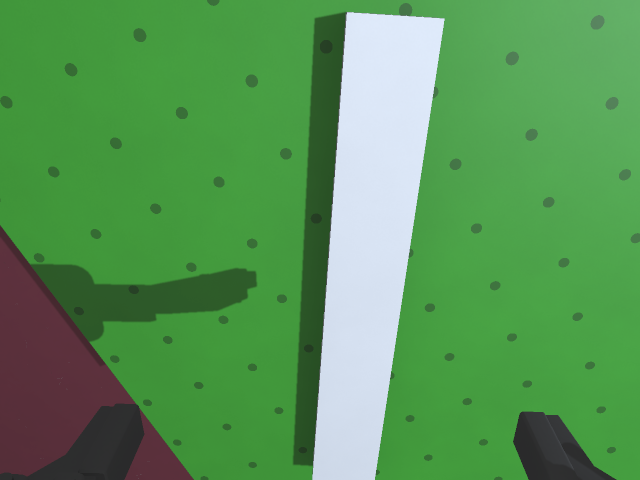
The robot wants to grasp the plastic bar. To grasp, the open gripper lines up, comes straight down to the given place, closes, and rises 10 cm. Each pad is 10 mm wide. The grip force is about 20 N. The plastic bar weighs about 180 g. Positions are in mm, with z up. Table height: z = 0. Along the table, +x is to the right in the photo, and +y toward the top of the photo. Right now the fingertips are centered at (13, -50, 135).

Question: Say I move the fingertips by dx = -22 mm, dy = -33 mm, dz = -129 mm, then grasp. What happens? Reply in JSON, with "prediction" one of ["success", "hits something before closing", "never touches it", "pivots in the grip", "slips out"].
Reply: {"prediction": "hits something before closing"}

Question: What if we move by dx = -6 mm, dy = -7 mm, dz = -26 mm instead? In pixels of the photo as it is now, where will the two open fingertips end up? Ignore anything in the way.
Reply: (153, 377) and (468, 383)

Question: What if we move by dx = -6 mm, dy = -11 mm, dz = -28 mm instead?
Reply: (156, 382) and (464, 388)
